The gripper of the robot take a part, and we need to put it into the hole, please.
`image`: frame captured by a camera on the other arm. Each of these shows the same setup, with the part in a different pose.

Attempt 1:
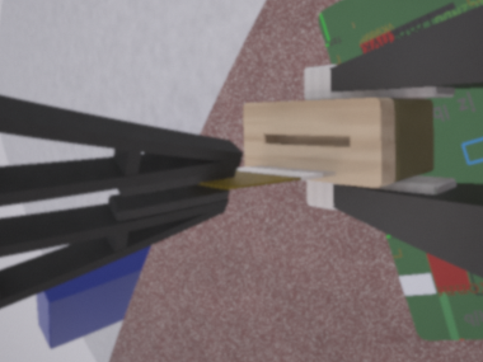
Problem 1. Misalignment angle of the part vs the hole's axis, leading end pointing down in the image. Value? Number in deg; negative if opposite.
1.8
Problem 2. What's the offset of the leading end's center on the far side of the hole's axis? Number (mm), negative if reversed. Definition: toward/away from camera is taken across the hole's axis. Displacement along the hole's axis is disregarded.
3.4
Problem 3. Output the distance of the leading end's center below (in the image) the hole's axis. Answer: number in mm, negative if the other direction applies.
6.0
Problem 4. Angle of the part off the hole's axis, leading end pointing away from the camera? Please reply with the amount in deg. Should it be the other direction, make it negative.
-0.1
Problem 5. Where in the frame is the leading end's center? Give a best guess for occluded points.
[294, 170]

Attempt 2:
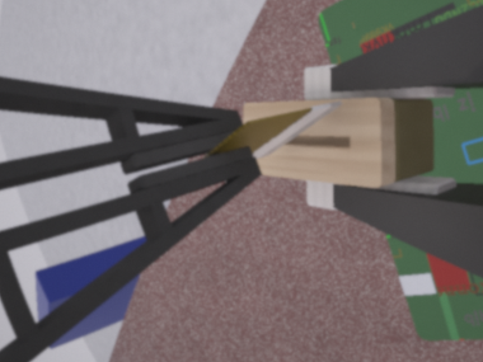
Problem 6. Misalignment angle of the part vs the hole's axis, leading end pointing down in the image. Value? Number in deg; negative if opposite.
-7.0
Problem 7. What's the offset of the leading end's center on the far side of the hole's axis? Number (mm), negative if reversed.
-1.3
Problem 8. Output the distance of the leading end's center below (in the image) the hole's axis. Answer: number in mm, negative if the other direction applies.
-2.2
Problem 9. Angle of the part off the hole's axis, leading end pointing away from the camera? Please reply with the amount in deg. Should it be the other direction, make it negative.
6.0
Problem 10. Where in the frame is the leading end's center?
[302, 129]

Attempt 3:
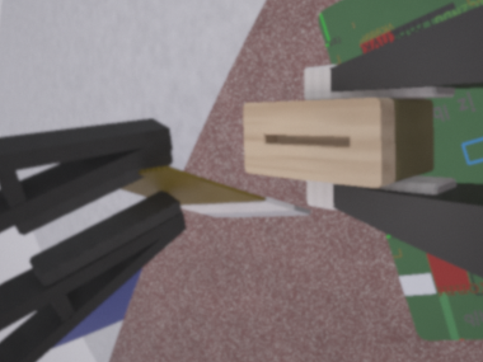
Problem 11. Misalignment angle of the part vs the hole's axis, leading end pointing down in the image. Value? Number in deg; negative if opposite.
20.7
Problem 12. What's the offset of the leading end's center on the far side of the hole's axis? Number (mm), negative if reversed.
-4.4
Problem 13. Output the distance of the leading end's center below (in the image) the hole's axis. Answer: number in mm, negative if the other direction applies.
12.4
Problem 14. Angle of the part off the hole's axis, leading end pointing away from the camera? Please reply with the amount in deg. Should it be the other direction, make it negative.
5.1
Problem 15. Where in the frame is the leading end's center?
[259, 214]

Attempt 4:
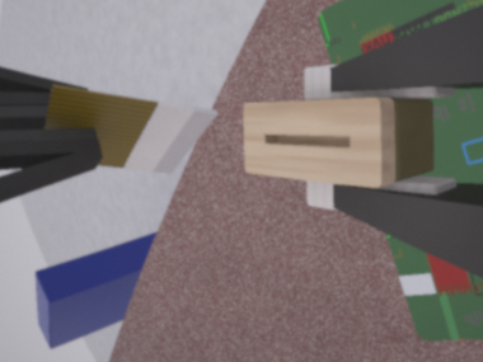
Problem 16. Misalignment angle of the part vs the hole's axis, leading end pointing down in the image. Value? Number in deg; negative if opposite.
9.9
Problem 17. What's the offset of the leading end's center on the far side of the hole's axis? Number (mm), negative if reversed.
4.5
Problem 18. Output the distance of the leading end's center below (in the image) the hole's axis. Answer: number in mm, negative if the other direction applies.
-0.9
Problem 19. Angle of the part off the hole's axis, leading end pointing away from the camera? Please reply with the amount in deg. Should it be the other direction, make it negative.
-11.1
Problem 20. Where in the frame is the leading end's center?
[191, 145]

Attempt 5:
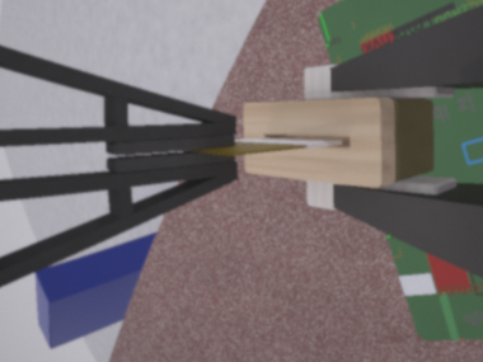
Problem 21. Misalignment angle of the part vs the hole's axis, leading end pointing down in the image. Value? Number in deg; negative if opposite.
0.0
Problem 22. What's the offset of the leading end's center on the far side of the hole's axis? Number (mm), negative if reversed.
0.0
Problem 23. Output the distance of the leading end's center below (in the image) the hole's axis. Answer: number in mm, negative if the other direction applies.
0.0
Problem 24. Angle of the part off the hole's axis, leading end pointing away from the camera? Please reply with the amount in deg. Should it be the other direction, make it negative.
0.0
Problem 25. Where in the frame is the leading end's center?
[298, 141]

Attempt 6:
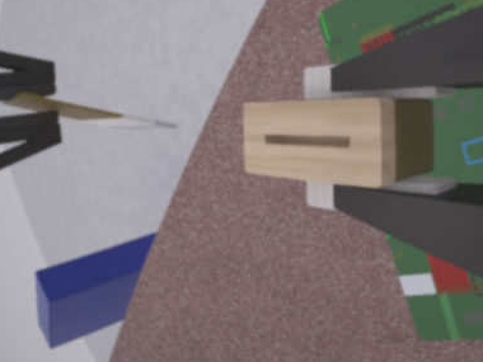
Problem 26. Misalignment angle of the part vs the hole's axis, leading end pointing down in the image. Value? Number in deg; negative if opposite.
11.3
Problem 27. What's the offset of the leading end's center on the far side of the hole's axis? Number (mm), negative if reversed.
12.5
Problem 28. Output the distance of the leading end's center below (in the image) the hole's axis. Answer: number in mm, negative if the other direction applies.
-4.5
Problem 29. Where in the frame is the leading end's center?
[146, 127]

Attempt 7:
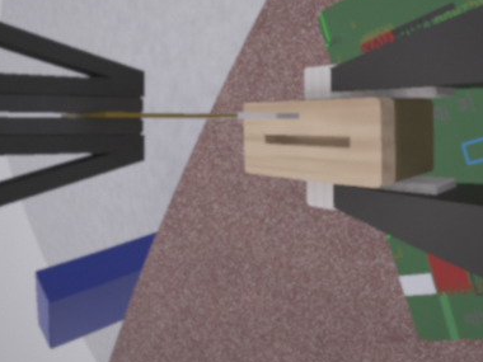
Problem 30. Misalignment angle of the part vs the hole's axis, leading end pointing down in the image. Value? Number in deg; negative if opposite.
1.6
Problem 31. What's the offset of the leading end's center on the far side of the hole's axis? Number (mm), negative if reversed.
-11.3
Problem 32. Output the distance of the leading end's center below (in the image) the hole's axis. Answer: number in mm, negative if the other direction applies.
-4.9
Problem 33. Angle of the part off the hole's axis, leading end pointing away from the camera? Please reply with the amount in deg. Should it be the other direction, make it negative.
-4.0
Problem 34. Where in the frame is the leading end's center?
[249, 116]
